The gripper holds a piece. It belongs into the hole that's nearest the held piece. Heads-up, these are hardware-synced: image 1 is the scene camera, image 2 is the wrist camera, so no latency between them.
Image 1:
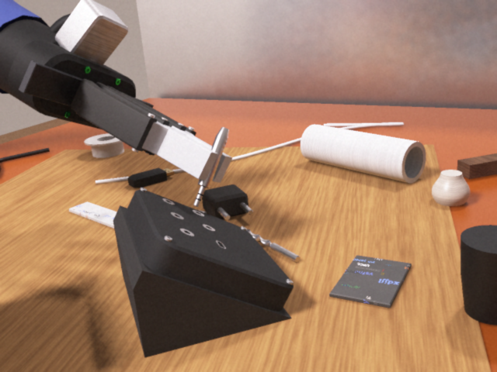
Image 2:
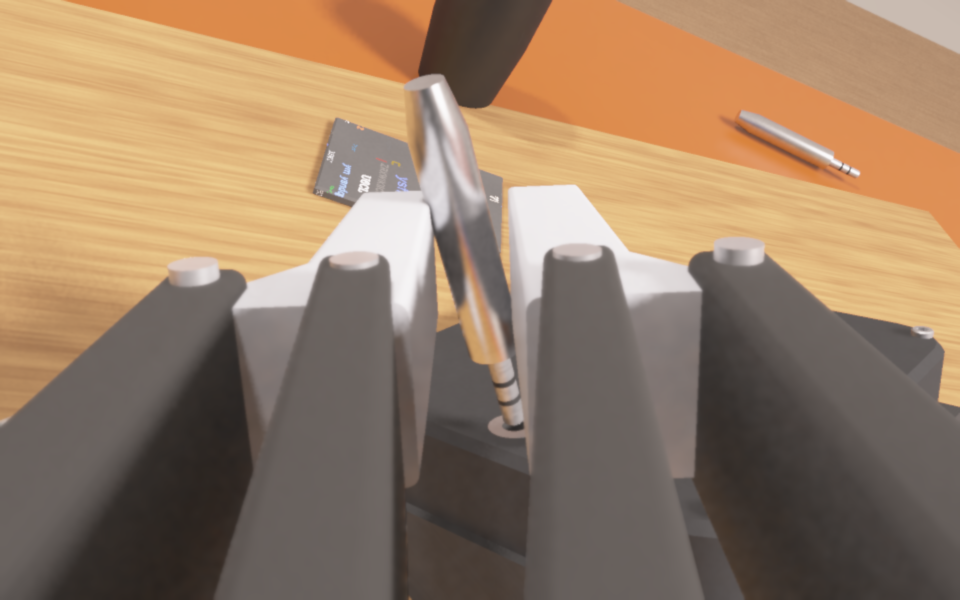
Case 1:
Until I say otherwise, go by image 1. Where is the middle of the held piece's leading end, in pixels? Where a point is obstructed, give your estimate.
(195, 206)
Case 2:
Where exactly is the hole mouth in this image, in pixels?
(198, 213)
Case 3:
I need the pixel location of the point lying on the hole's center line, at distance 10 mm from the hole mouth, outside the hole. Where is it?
(205, 199)
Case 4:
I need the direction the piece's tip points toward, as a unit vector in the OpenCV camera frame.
[-0.34, 0.93, -0.13]
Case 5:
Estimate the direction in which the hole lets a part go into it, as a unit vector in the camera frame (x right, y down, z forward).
[-0.44, 0.89, 0.13]
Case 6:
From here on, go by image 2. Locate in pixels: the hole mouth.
(514, 425)
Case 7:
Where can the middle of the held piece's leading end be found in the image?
(514, 420)
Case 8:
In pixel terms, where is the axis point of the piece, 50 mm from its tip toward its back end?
(434, 120)
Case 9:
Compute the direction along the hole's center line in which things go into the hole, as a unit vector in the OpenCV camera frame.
[0.04, 0.95, 0.32]
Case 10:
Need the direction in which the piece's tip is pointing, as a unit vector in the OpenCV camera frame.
[0.22, 0.83, 0.50]
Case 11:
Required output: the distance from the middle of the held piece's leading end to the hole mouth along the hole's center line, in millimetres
2.9 mm
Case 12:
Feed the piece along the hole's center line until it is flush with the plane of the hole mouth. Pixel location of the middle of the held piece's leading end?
(515, 437)
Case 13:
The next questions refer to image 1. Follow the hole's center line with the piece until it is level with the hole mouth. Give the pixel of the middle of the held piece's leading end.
(193, 210)
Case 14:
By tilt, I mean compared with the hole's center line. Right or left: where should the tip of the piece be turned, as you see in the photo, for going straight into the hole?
left
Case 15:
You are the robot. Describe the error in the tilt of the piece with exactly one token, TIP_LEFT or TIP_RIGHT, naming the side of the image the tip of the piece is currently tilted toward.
TIP_RIGHT
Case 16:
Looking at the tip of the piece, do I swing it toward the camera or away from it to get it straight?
Away
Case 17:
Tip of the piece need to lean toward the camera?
No
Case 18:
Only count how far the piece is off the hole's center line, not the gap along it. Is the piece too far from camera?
Yes
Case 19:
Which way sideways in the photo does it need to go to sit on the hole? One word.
right
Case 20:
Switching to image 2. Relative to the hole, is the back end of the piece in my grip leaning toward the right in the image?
No
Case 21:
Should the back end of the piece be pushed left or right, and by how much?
Right, 10.6°
